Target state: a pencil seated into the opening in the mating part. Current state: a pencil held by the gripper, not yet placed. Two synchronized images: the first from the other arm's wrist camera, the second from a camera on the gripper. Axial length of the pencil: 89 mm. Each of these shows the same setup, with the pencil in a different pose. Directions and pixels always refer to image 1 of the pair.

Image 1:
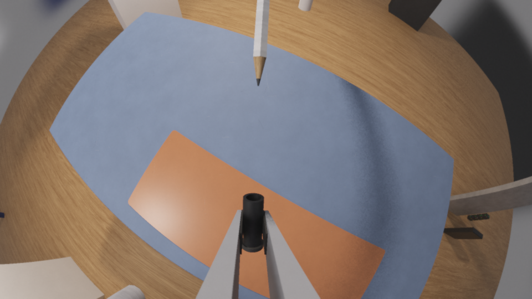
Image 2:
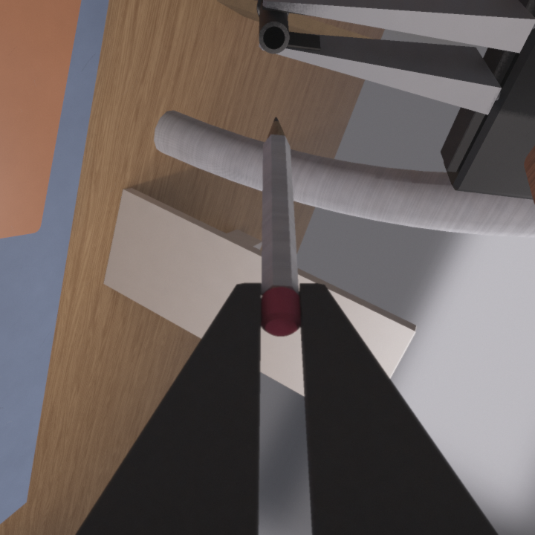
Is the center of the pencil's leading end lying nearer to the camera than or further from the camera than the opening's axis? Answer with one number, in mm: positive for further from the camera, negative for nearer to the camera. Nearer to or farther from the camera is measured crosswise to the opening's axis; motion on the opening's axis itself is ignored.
0.0
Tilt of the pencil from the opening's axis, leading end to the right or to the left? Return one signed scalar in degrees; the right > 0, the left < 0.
0
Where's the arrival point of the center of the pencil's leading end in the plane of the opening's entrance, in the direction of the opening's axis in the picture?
[253, 197]
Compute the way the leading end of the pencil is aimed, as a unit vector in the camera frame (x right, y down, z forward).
[-0.05, 0.98, 0.20]
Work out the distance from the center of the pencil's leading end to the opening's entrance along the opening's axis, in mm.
70.0

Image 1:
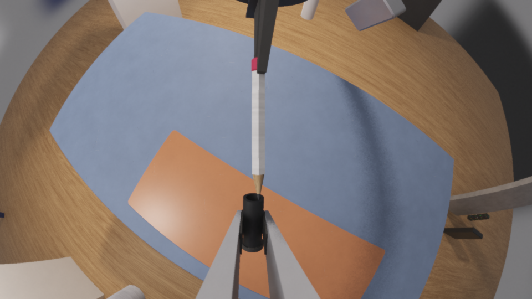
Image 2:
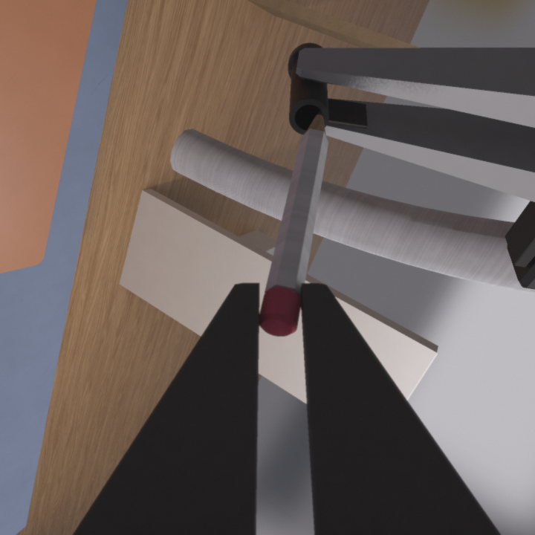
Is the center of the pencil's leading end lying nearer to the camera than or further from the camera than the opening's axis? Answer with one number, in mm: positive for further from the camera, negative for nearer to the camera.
-3.4
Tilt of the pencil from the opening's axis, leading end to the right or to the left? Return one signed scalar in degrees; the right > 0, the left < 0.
3
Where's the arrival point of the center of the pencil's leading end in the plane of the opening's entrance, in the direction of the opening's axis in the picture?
[258, 200]
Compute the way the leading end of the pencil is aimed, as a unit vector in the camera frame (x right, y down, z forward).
[0.00, 1.00, 0.08]
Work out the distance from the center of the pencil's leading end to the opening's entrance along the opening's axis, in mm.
0.4
